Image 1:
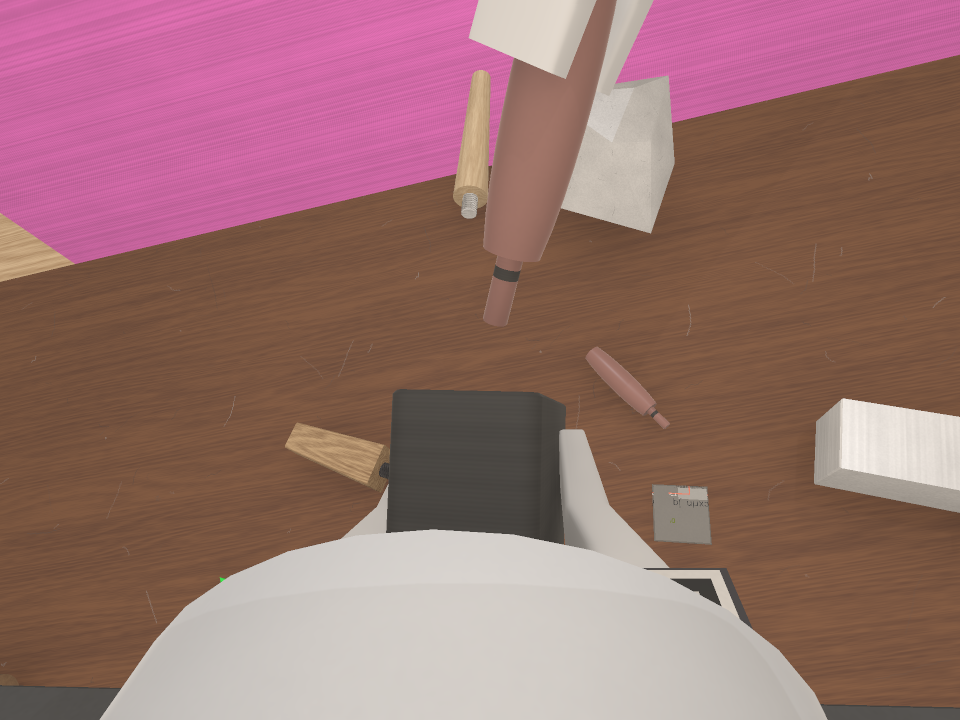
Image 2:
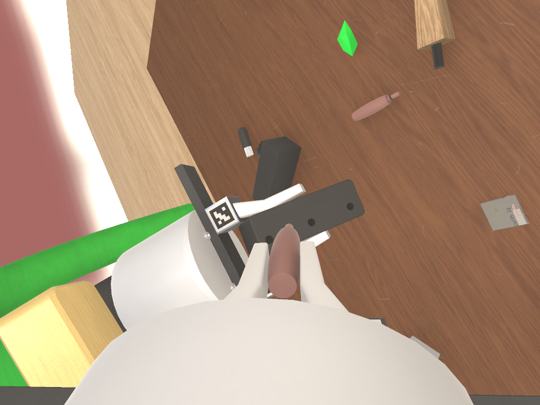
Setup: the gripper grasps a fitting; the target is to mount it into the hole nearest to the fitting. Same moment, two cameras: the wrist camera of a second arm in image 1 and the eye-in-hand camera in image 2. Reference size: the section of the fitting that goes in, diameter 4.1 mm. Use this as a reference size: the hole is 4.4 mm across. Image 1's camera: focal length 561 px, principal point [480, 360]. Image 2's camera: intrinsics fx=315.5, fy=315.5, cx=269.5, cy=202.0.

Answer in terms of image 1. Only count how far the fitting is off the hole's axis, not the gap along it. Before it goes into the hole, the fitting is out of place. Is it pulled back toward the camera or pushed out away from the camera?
Pushed out
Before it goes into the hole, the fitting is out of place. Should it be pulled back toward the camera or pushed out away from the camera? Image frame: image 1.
Pulled back
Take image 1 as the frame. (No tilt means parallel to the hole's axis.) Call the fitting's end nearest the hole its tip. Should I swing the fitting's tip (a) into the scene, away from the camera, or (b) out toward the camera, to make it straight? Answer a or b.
b
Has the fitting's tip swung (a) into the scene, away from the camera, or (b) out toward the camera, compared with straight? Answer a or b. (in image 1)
a
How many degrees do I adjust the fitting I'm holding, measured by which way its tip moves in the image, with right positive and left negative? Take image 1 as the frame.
11°
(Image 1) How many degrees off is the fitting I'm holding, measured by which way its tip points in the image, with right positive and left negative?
-11°
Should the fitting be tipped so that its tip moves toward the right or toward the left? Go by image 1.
Its tip should move toward the right.
